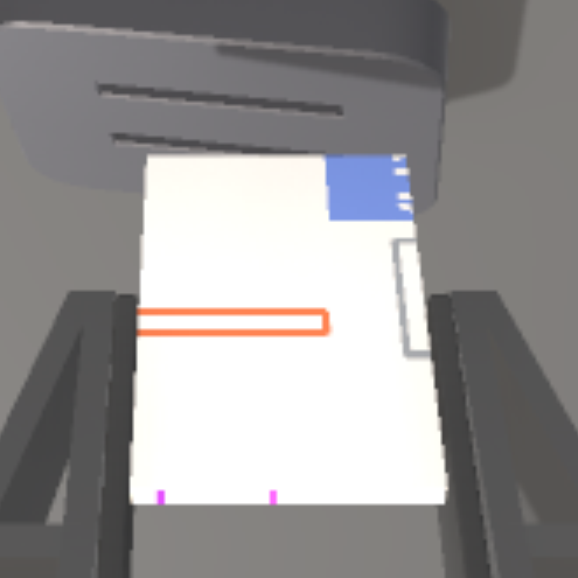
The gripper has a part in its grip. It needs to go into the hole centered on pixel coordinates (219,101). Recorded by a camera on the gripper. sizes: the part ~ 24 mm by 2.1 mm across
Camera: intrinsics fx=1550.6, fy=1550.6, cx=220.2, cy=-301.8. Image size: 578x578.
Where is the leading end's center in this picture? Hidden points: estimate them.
[275, 162]

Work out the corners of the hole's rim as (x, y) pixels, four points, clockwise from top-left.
[98, 84], [342, 107], [342, 117], [101, 95]

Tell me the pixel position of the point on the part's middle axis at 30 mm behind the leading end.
[287, 471]

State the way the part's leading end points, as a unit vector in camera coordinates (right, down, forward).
[0.00, -0.54, 0.84]

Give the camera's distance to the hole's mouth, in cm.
15.9 cm

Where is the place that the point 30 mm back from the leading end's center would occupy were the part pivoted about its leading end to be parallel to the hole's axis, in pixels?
[235, 516]

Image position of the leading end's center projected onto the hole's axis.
[208, 176]

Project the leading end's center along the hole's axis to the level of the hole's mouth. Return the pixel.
[284, 84]

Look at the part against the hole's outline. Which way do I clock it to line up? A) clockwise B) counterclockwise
B

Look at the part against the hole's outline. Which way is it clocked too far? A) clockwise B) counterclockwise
A

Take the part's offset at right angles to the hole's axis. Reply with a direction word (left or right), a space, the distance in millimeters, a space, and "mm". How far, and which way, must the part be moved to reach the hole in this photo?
left 6.1 mm

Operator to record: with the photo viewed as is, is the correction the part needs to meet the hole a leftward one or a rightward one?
Leftward

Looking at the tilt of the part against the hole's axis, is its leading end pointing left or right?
left

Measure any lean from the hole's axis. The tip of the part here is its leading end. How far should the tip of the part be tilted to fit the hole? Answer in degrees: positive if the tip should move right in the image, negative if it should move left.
+6°

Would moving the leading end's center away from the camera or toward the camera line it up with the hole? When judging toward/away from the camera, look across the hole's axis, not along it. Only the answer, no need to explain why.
away

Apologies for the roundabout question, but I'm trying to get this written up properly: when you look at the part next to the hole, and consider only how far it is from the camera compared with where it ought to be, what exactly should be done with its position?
Move it farther from the camera

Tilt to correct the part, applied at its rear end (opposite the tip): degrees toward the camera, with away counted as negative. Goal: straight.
-18°

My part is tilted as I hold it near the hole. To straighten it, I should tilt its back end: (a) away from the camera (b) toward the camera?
a
